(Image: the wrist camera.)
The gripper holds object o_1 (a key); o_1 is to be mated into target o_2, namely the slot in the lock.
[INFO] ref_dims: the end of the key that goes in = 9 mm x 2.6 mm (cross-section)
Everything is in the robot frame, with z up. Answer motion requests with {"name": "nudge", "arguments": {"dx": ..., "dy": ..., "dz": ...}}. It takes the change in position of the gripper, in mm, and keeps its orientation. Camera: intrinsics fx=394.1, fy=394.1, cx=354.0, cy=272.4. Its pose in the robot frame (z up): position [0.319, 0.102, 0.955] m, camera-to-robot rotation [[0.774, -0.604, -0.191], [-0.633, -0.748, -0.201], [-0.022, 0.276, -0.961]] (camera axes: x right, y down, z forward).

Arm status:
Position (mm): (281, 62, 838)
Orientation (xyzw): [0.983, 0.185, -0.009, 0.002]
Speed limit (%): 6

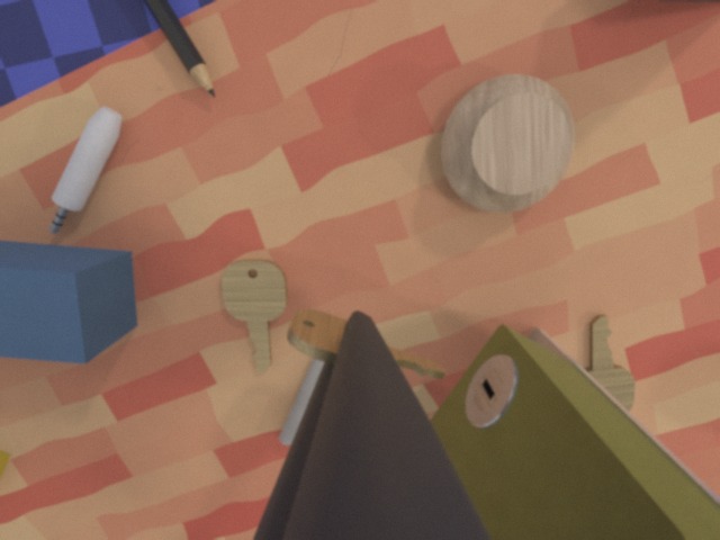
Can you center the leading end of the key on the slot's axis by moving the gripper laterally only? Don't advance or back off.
{"name": "nudge", "arguments": {"dx": 3, "dy": 1, "dz": 0}}
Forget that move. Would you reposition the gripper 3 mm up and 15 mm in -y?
{"name": "nudge", "arguments": {"dx": 0, "dy": -15, "dz": 3}}
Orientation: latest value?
[0.983, 0.185, -0.009, 0.002]
